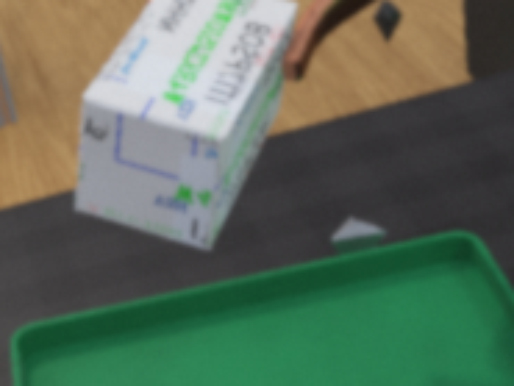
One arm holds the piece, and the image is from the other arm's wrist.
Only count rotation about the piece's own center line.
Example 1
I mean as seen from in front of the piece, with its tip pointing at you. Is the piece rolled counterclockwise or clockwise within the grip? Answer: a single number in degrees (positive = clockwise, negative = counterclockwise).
15.8

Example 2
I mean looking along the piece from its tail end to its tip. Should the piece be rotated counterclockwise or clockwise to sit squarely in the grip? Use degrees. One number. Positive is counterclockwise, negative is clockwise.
-15.8

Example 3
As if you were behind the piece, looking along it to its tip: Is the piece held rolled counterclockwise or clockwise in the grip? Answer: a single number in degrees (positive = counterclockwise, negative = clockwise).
15.8
